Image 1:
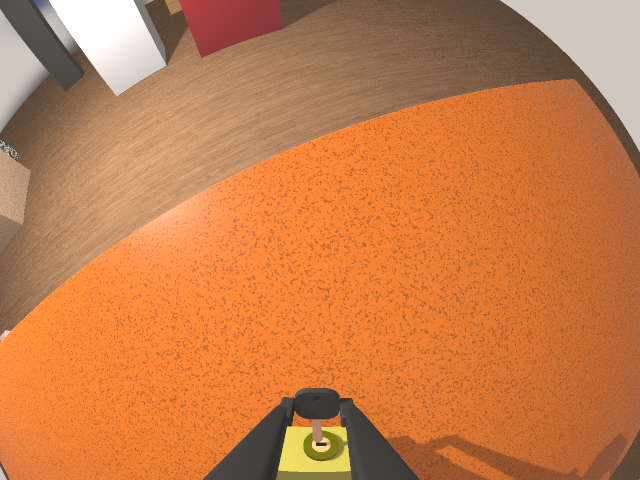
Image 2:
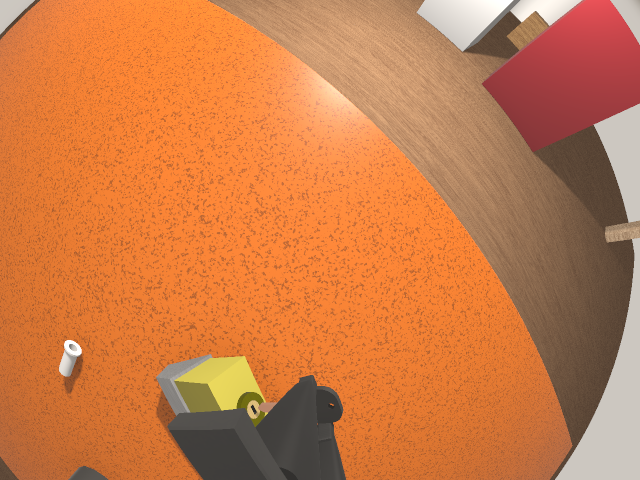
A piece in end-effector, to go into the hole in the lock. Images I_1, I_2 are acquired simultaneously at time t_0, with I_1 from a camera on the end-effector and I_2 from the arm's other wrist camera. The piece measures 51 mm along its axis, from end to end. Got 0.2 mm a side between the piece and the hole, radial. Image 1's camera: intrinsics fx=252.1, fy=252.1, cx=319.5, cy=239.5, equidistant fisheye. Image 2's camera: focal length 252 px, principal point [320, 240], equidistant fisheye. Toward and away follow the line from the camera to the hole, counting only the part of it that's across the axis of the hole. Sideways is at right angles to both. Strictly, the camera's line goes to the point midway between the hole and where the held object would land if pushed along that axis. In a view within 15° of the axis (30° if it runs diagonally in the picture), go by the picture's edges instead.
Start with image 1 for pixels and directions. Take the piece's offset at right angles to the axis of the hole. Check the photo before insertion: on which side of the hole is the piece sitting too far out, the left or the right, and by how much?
The left, 2 mm
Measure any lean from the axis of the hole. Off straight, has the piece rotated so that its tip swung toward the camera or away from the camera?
Toward the camera
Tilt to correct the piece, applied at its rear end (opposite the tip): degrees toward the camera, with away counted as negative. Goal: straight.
3°
